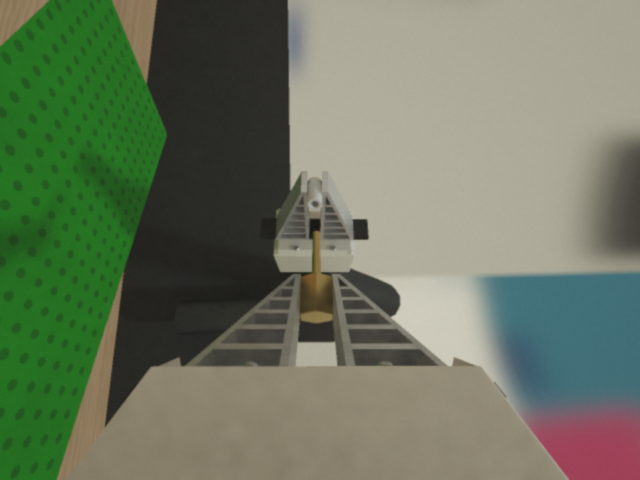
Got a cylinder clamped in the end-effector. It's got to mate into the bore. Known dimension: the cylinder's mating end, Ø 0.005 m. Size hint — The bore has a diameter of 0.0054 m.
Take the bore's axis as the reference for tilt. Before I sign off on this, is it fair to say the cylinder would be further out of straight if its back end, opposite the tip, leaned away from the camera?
Yes
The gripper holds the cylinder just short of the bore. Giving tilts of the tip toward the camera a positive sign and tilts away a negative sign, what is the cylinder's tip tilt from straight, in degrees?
+5°
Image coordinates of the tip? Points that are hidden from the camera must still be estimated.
(316, 233)
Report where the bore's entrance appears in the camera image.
(314, 204)
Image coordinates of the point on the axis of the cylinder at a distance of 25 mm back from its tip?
(316, 269)
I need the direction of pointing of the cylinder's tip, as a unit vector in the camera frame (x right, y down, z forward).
[-0.01, -0.82, 0.57]
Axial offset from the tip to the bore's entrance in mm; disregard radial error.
25.7 mm
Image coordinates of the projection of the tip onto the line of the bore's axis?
(314, 233)
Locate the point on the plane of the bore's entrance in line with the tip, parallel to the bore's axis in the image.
(316, 204)
